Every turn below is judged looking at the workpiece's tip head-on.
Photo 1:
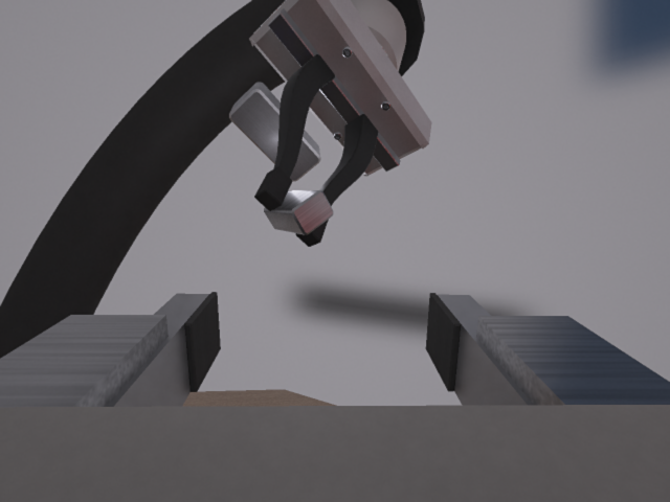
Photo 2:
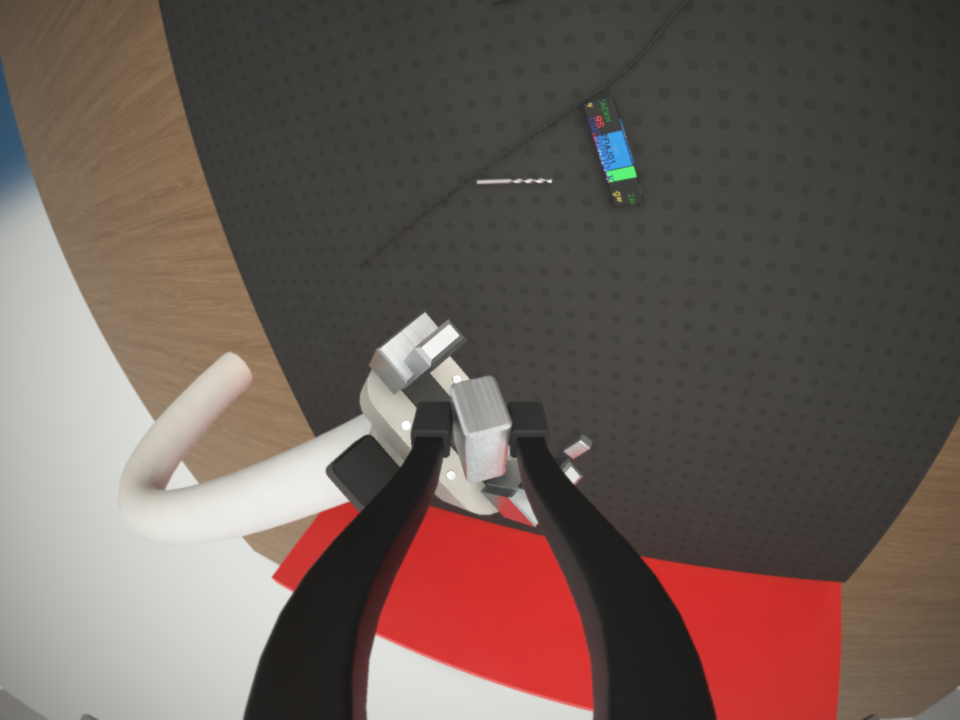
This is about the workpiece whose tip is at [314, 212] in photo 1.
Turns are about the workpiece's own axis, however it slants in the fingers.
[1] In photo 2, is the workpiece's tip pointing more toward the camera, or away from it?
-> Away

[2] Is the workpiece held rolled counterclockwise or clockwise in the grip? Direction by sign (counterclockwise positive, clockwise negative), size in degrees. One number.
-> -17
